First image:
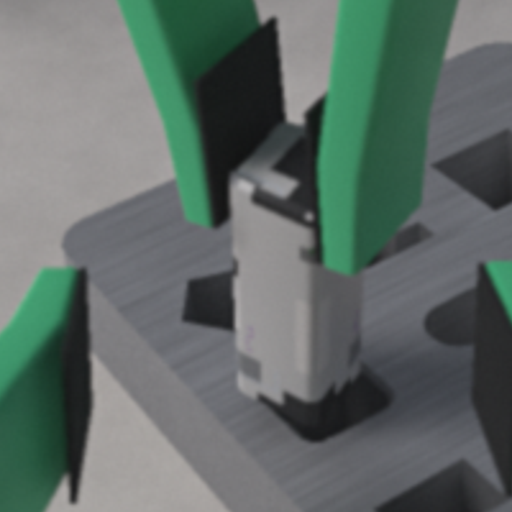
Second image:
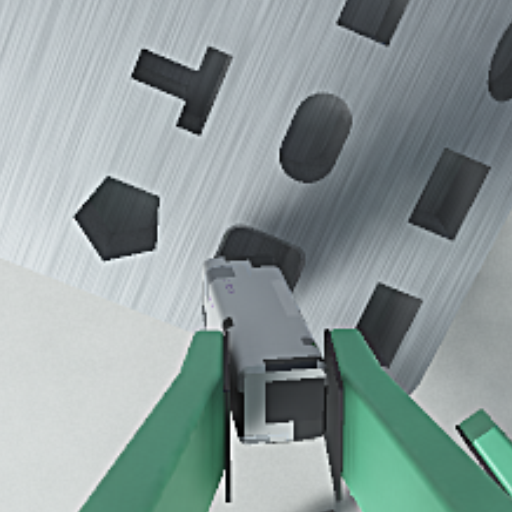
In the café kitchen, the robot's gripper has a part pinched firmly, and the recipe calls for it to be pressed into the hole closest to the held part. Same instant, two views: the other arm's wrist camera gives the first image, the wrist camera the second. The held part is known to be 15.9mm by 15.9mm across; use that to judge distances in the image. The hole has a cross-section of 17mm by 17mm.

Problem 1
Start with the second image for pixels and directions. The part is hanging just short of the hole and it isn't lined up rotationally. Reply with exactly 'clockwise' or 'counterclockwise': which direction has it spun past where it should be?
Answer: counterclockwise
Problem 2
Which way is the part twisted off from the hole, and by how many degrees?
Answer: Counterclockwise, 23.6°
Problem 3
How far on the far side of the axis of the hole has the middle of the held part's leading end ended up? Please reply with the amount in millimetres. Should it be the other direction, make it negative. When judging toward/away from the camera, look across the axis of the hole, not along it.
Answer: 2.1
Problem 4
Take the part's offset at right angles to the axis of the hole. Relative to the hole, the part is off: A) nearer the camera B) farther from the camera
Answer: B
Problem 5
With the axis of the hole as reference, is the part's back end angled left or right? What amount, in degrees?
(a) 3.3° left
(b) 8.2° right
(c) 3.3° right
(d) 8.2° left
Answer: b
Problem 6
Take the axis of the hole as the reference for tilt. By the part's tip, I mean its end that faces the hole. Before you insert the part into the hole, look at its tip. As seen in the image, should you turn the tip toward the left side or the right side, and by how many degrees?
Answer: The right side, 8.2 degrees
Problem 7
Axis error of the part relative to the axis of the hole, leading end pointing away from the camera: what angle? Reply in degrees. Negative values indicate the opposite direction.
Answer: -5.6
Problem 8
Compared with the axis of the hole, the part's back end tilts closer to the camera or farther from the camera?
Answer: farther
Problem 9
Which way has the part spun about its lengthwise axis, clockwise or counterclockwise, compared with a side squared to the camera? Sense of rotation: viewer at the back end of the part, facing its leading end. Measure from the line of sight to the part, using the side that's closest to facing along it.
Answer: clockwise
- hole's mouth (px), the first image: [325, 392]
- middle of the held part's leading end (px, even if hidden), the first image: [299, 379]
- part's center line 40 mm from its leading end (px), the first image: [300, 213]
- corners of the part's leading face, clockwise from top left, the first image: [286, 335], [356, 369], [313, 427], [241, 389]
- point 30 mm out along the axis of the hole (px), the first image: [313, 253]
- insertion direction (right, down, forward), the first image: [0.11, 0.80, 0.59]
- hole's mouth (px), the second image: [253, 274]
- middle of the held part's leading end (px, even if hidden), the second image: [238, 288]
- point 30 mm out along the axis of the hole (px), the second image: [257, 323]
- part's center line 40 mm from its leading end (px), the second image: [273, 378]
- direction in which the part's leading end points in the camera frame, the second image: [-0.15, -0.41, 0.90]
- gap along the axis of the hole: 3.2 mm
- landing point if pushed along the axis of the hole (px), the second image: [238, 283]
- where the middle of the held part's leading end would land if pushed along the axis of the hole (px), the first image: [300, 393]
